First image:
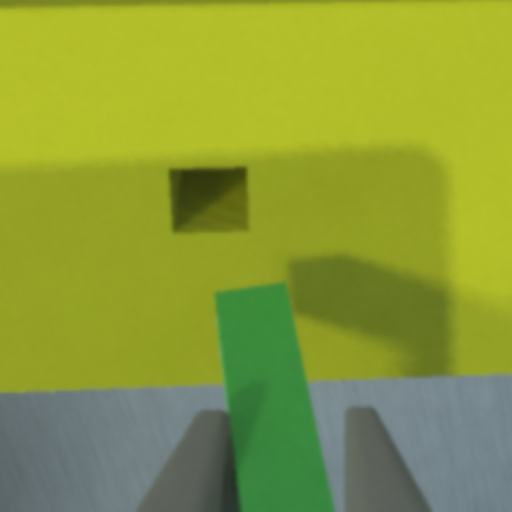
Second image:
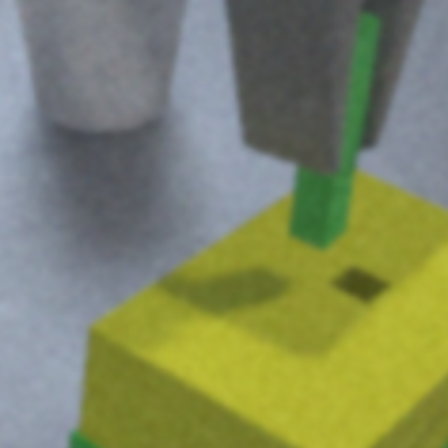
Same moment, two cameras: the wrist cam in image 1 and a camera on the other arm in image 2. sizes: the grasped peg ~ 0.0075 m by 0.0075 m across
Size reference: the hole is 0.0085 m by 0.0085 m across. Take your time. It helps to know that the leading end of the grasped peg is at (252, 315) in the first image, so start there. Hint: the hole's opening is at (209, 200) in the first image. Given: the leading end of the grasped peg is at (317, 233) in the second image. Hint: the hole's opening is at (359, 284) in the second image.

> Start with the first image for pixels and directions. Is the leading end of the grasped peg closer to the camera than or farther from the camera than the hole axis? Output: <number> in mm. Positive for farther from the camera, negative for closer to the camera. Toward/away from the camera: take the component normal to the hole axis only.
+7.7

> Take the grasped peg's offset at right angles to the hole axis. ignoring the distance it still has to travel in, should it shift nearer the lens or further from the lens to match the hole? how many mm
nearer the lens, 7.7 mm

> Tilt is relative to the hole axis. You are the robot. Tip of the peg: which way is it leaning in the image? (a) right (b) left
b
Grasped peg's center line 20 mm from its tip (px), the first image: (277, 465)
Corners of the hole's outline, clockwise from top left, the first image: (168, 168), (247, 166), (249, 231), (172, 233)
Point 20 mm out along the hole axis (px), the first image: (196, 325)
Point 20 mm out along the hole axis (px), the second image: (383, 189)
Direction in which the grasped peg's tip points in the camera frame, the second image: [0.01, 0.72, 0.70]
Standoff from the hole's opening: 9.2 mm
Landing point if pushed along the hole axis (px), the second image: (307, 275)
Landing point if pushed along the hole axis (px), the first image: (254, 259)
